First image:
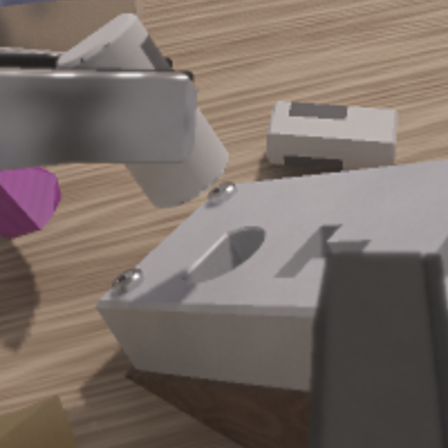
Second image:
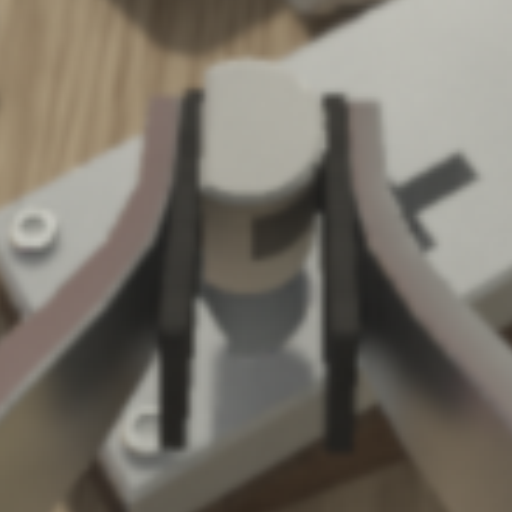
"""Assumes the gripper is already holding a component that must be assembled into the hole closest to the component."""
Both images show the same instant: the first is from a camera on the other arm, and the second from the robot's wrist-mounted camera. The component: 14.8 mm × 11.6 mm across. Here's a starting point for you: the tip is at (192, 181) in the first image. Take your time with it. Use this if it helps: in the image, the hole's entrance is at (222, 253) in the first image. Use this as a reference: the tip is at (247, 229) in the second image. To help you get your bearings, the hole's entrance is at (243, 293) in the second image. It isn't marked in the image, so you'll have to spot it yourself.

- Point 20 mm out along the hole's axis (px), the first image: (165, 154)
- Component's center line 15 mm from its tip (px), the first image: (141, 108)
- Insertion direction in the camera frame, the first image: [0.46, 0.83, 0.31]
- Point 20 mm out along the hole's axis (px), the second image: (232, 218)
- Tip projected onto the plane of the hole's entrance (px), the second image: (254, 281)
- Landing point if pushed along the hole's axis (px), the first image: (231, 251)
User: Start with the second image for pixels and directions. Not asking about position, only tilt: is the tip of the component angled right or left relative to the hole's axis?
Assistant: Left
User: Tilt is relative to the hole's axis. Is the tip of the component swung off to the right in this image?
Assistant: No.
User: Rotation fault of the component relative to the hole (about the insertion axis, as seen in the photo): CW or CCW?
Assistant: CW
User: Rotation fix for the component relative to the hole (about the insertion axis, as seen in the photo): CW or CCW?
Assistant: CCW
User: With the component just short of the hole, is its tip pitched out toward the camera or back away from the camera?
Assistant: Back away from the camera
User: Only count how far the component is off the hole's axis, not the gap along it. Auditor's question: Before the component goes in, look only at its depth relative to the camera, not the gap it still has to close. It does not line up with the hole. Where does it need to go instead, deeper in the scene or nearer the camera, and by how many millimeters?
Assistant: Nearer the camera, 1.3 mm
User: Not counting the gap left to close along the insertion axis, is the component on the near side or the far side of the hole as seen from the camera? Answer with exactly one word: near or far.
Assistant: far
